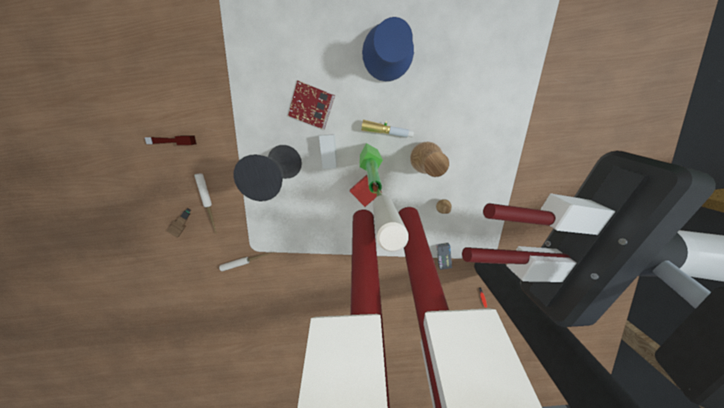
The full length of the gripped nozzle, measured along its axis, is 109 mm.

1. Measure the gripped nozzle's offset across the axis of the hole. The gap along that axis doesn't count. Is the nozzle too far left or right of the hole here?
right
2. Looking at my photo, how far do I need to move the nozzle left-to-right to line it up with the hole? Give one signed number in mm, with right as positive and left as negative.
-1.5 mm
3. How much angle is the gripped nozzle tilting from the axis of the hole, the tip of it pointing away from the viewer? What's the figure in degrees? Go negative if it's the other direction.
+6.6
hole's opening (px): (375, 187)
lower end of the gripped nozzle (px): (377, 189)
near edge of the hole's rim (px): (374, 182)
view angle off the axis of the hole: 16.0°
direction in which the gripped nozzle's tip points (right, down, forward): [0.01, -0.22, 0.97]
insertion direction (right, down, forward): [0.00, -0.34, 0.94]
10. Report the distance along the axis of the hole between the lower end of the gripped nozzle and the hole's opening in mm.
Hard to tell at this size: about 0 to 15 mm. A closer look would help.
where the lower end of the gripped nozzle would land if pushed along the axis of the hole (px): (377, 185)
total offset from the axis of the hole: 1.7 mm
